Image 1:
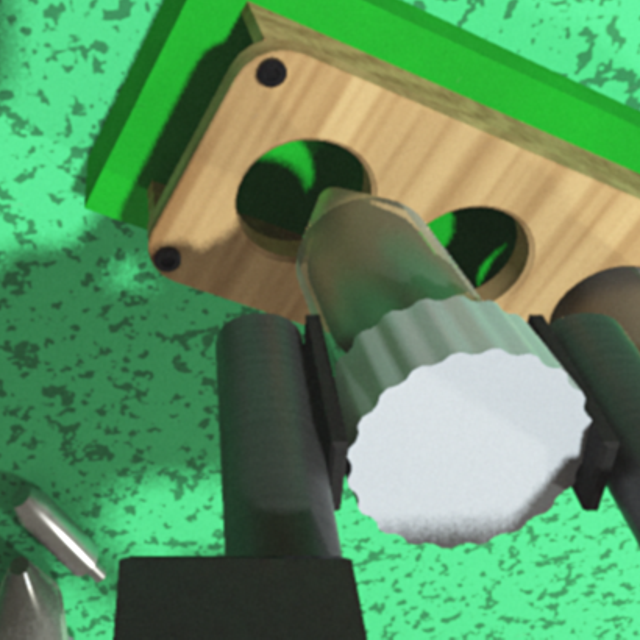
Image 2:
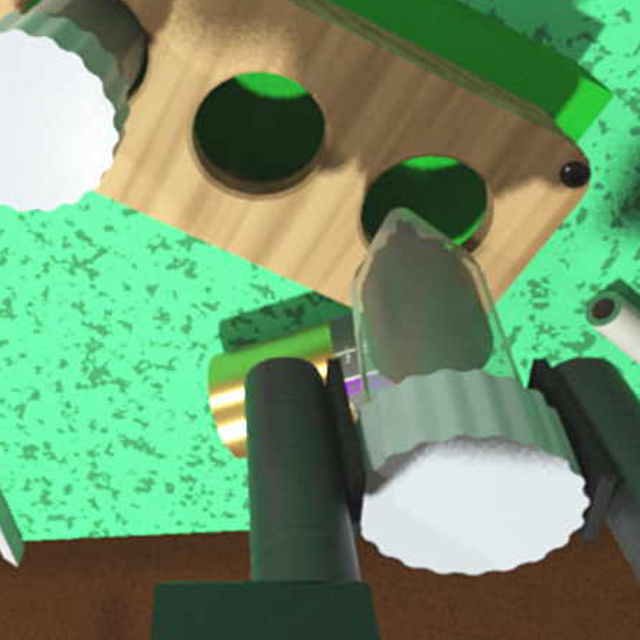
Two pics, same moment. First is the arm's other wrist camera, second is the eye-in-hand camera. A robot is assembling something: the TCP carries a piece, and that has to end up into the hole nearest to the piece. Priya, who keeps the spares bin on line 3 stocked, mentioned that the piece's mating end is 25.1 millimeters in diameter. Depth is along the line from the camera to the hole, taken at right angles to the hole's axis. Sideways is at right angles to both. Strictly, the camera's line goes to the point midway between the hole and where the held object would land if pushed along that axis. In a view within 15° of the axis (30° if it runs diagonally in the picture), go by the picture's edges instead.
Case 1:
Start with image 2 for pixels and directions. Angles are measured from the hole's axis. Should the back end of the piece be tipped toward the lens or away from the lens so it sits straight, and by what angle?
Toward the lens, 5°
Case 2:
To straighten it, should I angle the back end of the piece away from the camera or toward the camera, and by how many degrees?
Toward the camera, 5 degrees
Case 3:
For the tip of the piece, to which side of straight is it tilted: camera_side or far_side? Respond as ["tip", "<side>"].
["tip", "camera_side"]
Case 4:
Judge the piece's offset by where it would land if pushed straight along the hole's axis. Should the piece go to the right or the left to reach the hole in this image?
The right
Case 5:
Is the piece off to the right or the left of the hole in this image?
The left
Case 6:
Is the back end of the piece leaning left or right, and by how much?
Left, 2°
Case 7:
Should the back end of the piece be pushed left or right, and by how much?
Right, 2°
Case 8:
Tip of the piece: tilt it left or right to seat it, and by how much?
Left by 2°
